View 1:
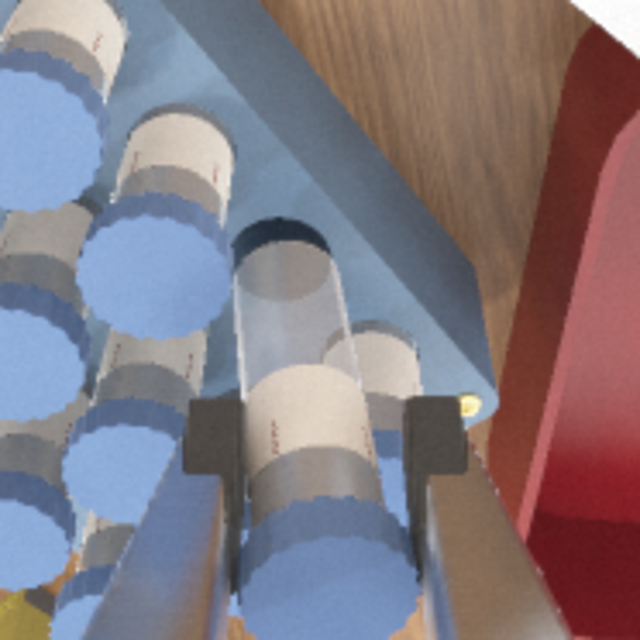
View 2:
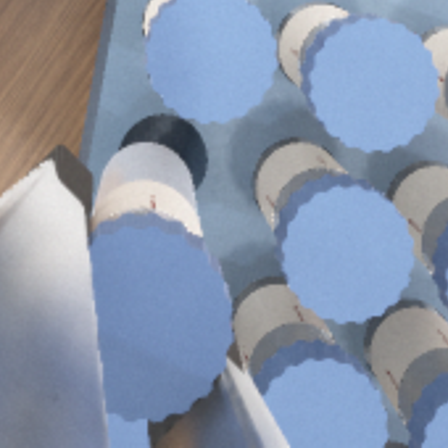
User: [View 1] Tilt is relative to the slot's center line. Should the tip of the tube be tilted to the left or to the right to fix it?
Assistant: The tip should be tilted to the right.

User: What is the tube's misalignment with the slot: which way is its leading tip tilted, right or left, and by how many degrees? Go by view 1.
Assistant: Left, 6.8 degrees

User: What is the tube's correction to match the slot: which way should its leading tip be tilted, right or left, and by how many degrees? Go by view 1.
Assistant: Right, 6.8 degrees

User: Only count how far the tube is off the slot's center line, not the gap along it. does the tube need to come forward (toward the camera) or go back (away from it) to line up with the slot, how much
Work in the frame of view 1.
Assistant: back, 4.3 mm

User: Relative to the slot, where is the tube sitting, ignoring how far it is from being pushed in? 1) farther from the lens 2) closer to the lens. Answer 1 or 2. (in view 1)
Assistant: 2

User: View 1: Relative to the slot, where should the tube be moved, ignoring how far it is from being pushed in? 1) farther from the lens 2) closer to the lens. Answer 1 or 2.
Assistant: 1

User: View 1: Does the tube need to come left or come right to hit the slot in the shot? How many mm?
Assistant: Left, 1.1 mm

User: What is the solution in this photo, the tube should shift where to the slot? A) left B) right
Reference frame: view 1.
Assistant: A

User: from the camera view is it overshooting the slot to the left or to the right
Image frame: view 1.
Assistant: to the right
